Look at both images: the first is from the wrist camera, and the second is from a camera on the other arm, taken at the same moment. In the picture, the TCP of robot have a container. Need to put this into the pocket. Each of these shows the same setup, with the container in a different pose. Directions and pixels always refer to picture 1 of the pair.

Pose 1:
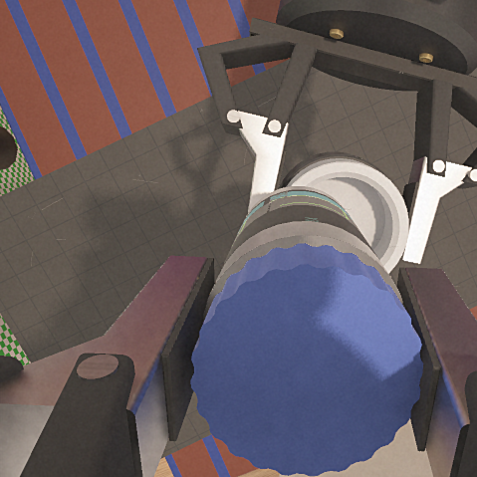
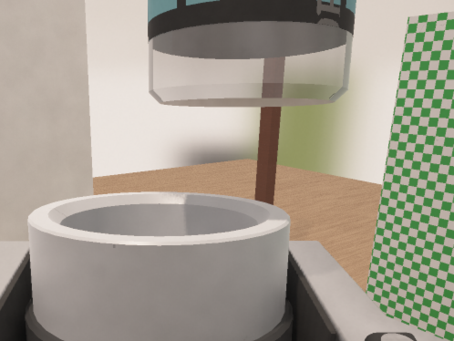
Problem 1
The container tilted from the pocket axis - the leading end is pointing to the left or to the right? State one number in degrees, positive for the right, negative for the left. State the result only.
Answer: 0
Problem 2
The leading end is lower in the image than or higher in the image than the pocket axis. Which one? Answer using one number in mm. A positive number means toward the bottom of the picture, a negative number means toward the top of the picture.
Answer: 0
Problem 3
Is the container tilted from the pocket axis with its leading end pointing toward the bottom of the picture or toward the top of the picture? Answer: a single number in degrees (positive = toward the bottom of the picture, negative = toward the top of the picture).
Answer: 0
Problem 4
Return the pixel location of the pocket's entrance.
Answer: [342, 229]
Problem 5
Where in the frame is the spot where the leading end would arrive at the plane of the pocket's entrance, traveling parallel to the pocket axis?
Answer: [296, 229]
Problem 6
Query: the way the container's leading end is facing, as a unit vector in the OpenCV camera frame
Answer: [-0.06, -0.23, 0.97]

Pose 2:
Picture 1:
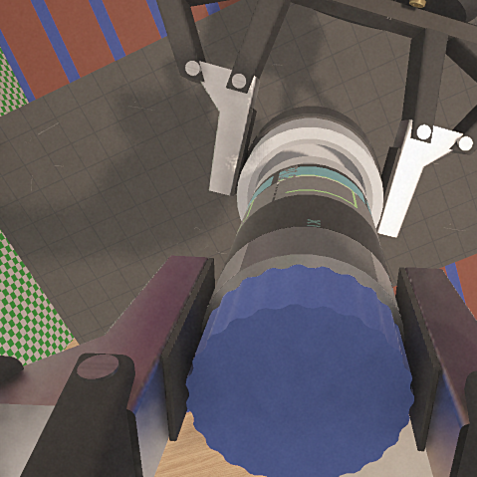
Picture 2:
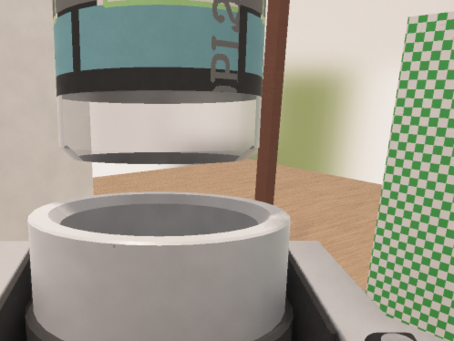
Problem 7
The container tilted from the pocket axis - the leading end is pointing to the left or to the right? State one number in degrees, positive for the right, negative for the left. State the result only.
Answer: 0
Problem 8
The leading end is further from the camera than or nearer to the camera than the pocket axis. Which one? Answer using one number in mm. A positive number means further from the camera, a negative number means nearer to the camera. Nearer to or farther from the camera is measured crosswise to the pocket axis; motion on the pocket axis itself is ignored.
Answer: 0
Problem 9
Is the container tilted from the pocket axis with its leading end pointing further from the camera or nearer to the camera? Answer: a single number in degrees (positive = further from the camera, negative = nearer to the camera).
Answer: 0
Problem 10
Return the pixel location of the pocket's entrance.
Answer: [310, 201]
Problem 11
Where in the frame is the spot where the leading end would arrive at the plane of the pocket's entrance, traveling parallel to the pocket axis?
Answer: [310, 201]
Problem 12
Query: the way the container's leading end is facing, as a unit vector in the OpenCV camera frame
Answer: [0.00, -0.40, 0.92]
